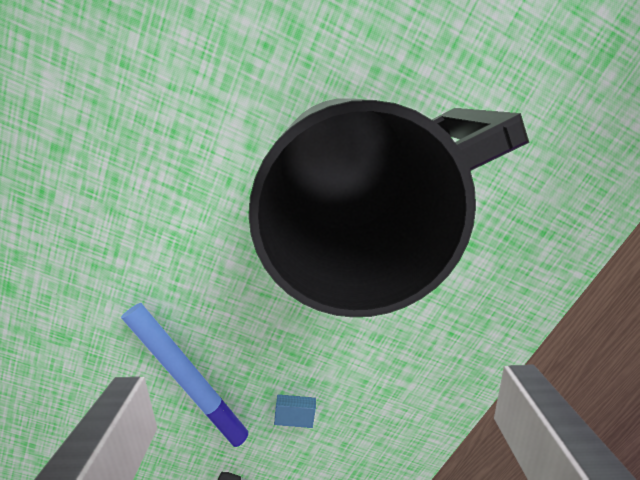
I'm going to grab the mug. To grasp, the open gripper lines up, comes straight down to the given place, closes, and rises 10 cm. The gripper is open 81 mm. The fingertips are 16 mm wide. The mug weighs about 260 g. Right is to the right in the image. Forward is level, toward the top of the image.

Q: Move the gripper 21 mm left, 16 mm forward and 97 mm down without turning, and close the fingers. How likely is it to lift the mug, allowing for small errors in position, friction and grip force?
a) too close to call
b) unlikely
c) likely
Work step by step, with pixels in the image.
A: Open fingertips: (188, 214) and (362, 208)
Their height above the table: 69 mm
Way in: clear.
The fingers overlap it by 35 mm from their tips.
Width at the pads: 5 mm
Once gripped, the pads press on it head-on.
Weight: about 260 g
Center of mass: (359, 179), 46 mm horizontally from the middle of where it's gripped
The pads can hold that.
Answer: c
